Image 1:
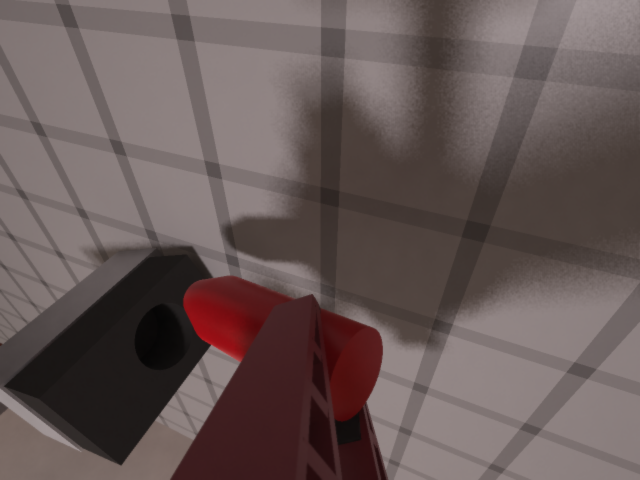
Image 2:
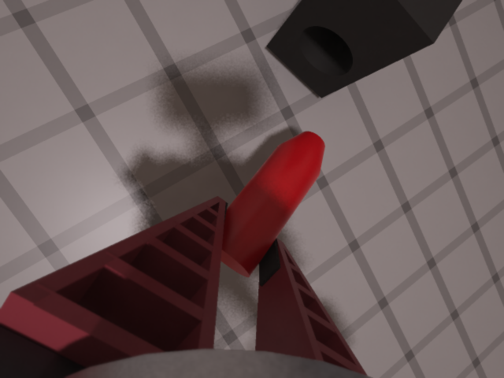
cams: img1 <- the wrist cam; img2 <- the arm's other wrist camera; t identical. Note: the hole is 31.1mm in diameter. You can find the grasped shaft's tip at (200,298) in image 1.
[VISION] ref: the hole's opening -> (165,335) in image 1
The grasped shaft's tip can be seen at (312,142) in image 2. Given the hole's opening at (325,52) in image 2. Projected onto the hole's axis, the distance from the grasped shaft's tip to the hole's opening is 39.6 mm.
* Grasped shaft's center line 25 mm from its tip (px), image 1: (240,317)
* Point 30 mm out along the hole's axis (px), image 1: (209,340)
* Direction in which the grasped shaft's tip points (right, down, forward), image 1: [-0.76, -0.17, 0.62]
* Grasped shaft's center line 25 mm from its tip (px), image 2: (287,175)
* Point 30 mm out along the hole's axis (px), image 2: (292,97)
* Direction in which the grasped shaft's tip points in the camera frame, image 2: [0.57, -0.72, 0.39]
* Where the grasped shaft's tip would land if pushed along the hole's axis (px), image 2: (352,84)
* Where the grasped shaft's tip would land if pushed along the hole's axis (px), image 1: (141,296)
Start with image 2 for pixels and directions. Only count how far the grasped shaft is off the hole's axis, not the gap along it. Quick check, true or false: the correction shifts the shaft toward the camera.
True
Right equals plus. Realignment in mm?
-21 mm
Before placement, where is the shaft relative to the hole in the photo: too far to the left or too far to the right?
It's too far to the right.
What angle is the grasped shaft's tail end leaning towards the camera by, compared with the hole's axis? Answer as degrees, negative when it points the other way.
15
